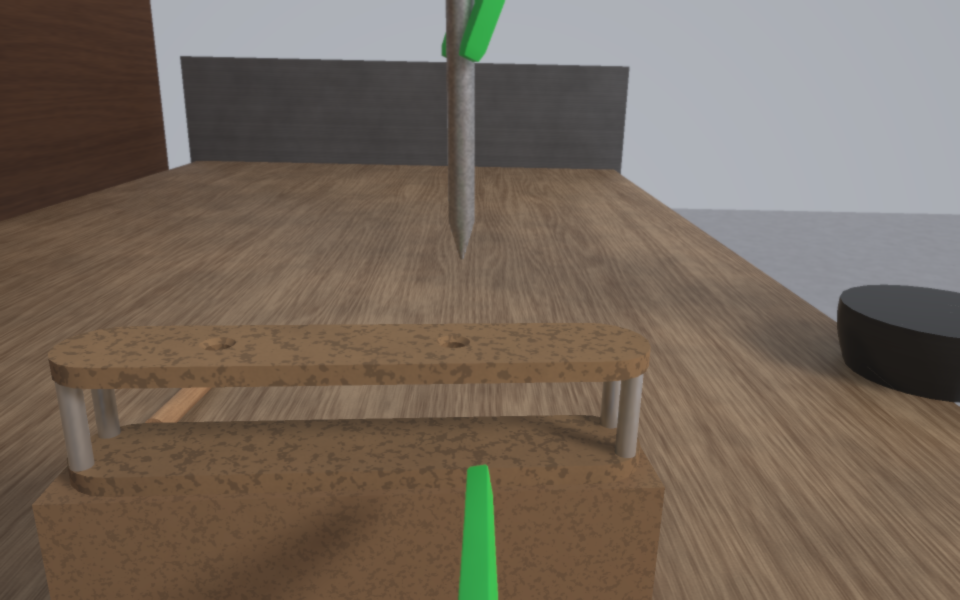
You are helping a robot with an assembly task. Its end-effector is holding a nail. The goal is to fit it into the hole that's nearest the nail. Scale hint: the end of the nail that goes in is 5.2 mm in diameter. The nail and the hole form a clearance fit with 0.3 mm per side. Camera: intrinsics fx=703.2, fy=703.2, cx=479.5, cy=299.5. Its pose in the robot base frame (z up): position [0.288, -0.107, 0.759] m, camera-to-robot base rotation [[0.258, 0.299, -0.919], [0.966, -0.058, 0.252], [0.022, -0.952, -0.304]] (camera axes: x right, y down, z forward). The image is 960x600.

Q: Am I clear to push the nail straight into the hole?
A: Not yet. Shift the nail 1.7 mm left and 17.5 mm farther from the camera. Then push it straight in.
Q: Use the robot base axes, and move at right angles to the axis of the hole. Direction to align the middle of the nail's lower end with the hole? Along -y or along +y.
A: +y
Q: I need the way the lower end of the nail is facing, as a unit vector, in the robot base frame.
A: [-0.03, 0.03, -1.00]
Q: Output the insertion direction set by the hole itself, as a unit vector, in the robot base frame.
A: [0.00, 0.00, -1.00]
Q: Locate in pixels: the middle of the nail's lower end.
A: [461, 258]
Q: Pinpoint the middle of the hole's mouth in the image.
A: [453, 341]
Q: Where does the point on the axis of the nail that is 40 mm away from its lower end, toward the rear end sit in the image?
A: [460, 49]
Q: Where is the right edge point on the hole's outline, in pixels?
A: [465, 341]
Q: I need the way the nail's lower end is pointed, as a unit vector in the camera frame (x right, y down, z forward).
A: [0.00, 0.94, 0.34]
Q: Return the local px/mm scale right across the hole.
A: 4.2
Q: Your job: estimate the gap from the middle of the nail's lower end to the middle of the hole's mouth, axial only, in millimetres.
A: 24.8 mm
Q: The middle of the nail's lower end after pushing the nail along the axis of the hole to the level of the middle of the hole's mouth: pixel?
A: [460, 371]
